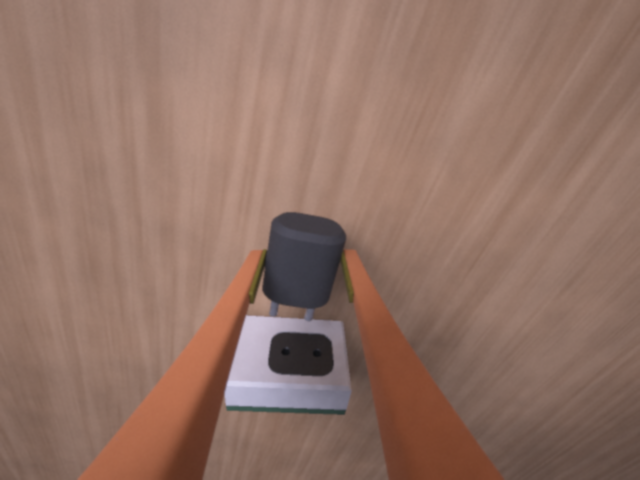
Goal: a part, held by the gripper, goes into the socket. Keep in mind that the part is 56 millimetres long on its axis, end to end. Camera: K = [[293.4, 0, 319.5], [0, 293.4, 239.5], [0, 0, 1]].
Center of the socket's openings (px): [301, 352]
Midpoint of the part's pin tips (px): [290, 316]
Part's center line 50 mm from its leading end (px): [308, 235]
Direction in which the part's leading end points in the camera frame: [-0.20, 0.87, 0.46]
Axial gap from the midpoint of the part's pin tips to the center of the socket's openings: 33.2 mm
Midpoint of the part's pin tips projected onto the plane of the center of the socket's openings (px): [287, 357]
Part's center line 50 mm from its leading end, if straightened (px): [296, 236]
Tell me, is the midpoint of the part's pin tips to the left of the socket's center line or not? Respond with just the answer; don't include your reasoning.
Yes
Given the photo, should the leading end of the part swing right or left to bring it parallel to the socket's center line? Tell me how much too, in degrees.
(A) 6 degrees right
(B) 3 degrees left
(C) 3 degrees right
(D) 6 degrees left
A
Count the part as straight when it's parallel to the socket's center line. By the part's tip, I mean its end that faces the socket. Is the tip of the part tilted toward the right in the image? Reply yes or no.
no
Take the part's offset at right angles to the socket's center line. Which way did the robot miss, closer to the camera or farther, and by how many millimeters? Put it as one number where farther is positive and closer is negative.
-4.1 mm
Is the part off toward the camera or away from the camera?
toward the camera
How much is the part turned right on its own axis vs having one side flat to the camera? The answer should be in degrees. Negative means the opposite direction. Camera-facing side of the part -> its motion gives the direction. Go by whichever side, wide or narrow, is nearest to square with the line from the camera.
+5
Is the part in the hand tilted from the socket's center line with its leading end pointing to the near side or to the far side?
Near side
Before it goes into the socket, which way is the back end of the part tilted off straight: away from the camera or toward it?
The back end is tilted 3° away from the camera.
